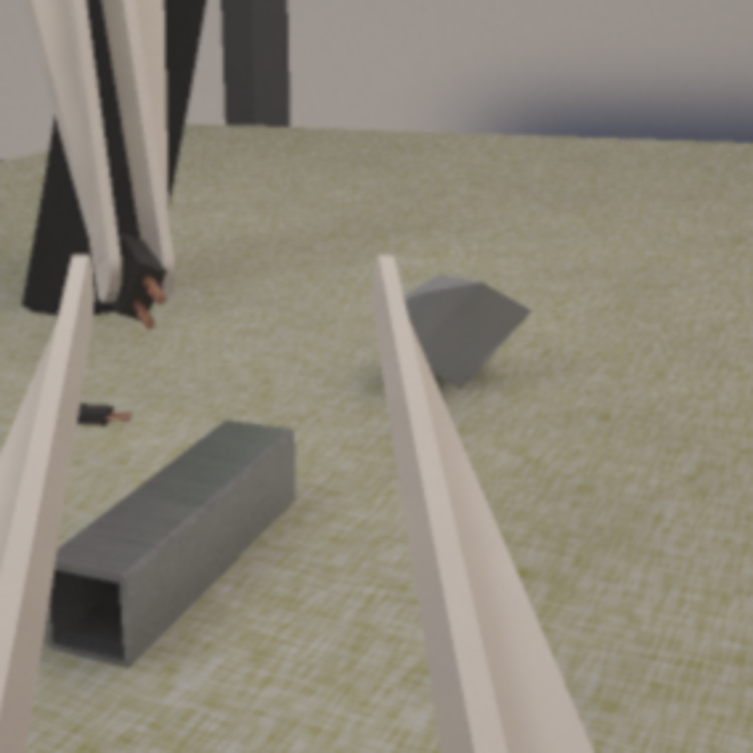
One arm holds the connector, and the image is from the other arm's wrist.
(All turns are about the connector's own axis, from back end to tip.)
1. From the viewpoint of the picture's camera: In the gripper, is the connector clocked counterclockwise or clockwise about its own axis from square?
Clockwise
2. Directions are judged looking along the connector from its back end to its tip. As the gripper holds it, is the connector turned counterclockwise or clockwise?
Counterclockwise
